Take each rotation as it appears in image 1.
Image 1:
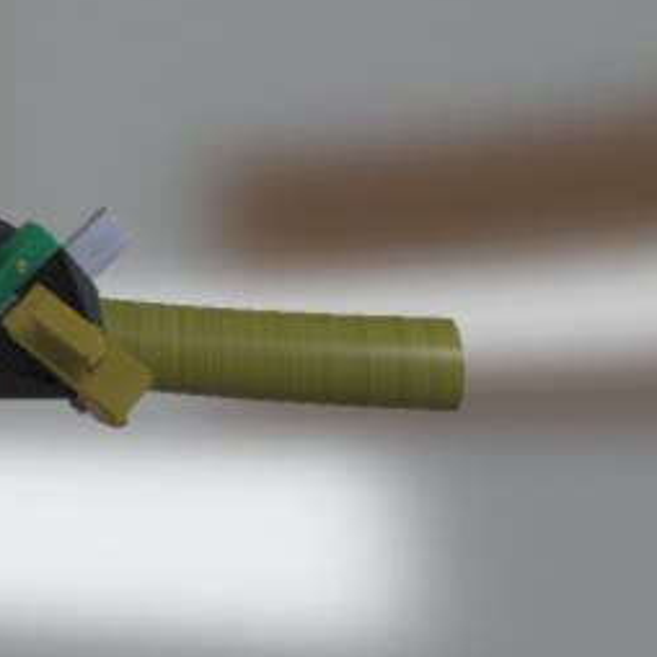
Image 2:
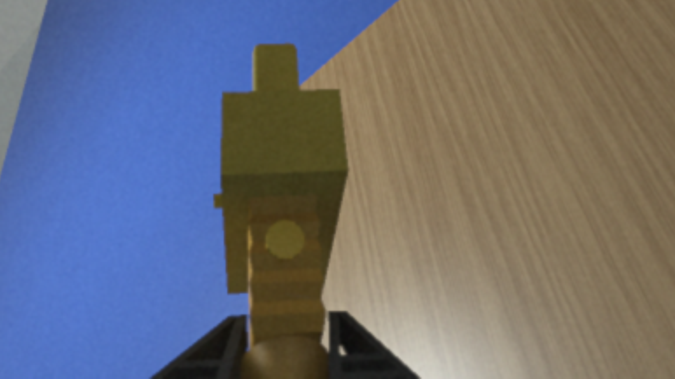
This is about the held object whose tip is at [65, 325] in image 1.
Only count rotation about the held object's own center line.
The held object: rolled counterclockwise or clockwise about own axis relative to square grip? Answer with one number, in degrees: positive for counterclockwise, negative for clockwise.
5.7
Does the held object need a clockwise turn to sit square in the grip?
Yes
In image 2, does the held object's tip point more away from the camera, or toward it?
Away
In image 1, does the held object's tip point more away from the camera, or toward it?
Toward
